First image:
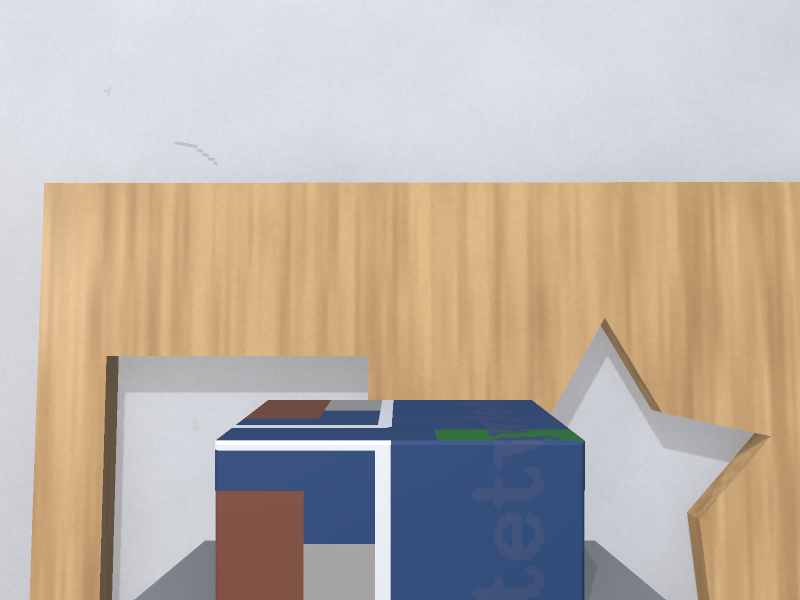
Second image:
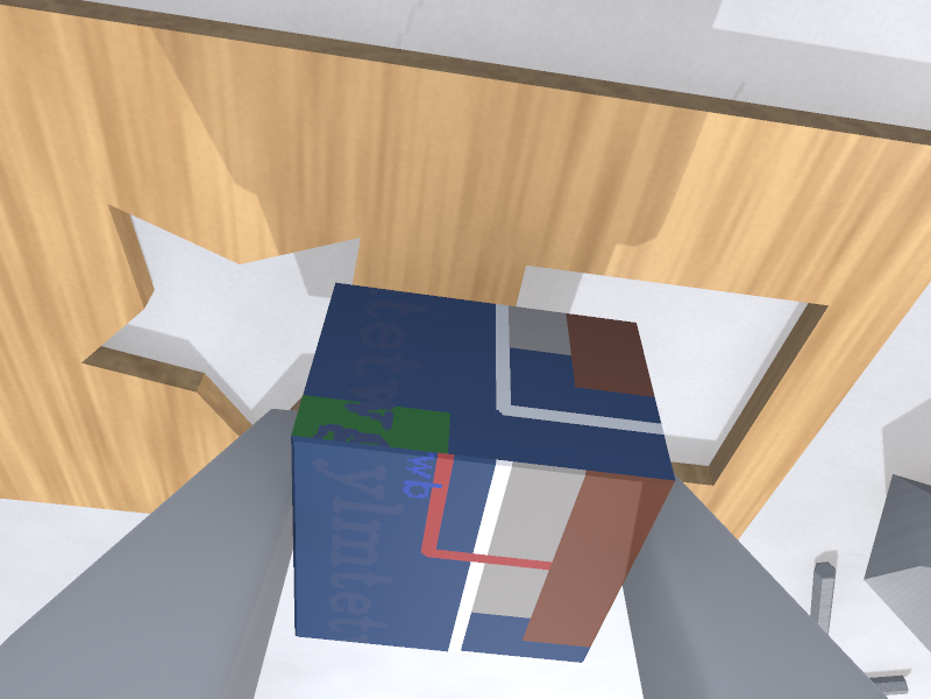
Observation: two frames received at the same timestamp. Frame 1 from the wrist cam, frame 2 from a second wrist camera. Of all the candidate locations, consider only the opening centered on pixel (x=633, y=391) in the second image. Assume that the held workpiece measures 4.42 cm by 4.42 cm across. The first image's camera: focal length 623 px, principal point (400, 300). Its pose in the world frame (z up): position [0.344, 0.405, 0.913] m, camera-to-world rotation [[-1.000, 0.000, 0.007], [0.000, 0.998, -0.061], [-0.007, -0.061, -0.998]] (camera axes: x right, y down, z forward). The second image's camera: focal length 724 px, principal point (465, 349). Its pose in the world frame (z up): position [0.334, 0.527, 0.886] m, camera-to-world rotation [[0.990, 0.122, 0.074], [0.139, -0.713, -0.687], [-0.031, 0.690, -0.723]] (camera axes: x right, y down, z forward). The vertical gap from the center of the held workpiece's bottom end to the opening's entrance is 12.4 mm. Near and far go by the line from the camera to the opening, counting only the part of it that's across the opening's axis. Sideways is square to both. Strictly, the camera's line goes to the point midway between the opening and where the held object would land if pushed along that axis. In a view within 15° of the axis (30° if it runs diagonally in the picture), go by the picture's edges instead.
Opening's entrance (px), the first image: (235, 489)
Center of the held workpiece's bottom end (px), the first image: (400, 531)
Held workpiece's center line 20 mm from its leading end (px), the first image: (400, 586)
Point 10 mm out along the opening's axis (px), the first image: (219, 503)
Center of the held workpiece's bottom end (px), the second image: (466, 408)
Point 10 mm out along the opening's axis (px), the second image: (641, 433)
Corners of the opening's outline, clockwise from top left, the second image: (526, 265), (828, 305), (713, 485), (478, 459)
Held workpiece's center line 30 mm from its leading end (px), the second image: (460, 566)
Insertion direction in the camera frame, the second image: [0.03, -0.69, 0.72]
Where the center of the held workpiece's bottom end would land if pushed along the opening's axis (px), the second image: (468, 355)
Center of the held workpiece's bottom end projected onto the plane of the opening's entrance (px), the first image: (400, 510)
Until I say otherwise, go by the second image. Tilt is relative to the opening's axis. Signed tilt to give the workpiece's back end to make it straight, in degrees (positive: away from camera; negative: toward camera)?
+4°
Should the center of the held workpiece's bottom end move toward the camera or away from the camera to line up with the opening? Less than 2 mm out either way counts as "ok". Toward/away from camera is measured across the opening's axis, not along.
Away
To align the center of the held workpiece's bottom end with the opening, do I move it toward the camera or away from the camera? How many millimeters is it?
Away, 12 mm
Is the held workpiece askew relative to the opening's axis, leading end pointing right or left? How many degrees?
Left, 1°
